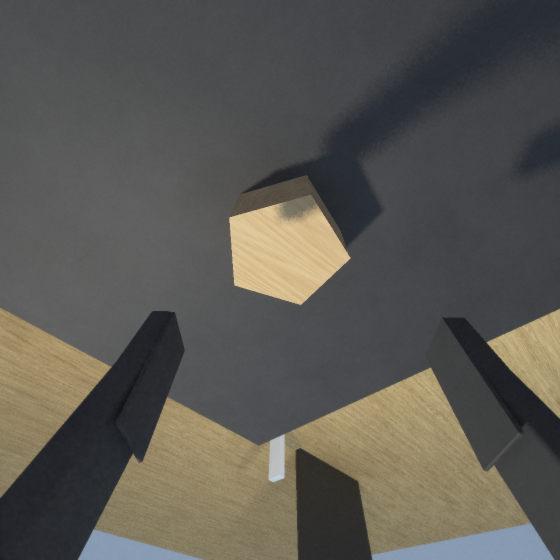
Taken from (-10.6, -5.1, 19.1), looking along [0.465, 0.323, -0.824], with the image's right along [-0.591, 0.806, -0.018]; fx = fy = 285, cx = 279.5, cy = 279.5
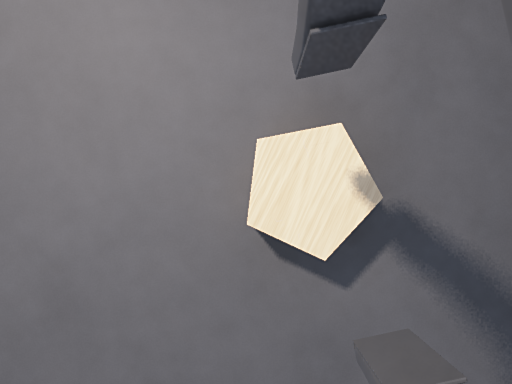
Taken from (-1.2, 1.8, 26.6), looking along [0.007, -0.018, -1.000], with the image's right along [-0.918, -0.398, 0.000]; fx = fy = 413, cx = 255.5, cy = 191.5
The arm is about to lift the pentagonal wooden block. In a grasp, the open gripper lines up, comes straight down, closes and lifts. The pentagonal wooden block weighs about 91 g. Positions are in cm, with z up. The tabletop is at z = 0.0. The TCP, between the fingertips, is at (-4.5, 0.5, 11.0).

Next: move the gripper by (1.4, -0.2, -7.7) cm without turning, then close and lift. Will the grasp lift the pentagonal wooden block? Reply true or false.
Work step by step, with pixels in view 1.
Open fingertips: (205, 257) and (361, 261)
Their height above the table: 3.4 cm
Way in: clear.
The fingers overlap it by 0.6 cm from their tips.
Width at the pads: 7.2 cm
Once gripped, the pads press on it head-on.
Weight: about 91 g
Center of mass: (285, 241), 0.7 cm horizontally from the middle of where it's gripped
The pads can hold that.
Answer: true
